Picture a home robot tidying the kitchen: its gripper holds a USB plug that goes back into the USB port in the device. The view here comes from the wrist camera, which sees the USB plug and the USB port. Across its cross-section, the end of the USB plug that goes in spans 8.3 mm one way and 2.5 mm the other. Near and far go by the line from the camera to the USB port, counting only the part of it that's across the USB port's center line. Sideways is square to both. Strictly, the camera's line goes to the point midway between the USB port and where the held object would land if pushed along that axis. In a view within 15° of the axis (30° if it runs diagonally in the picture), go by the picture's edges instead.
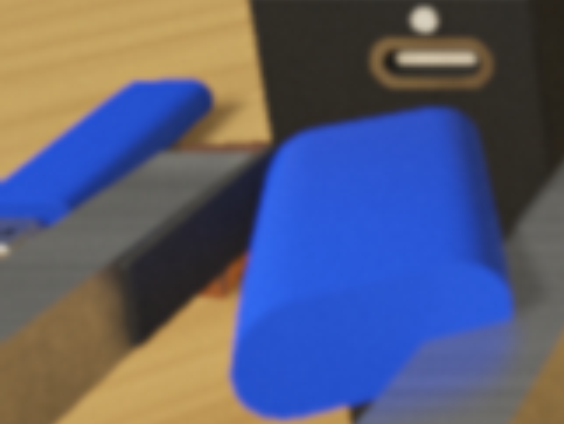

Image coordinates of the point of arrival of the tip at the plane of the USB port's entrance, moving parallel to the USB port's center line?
(440, 69)
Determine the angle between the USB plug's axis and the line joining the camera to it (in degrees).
16°
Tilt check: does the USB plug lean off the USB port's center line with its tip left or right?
Left
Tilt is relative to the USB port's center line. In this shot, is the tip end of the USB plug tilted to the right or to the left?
It's tilted to the left.
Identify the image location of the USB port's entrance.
(431, 62)
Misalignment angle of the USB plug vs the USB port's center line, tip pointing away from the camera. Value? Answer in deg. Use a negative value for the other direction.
28
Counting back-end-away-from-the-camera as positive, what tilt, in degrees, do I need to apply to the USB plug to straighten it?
28 degrees
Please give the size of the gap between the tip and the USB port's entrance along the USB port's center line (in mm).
10 mm
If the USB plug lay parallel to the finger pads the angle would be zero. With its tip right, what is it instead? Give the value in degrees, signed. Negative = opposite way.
-28
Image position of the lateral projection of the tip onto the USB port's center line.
(368, 126)
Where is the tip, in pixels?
(377, 133)
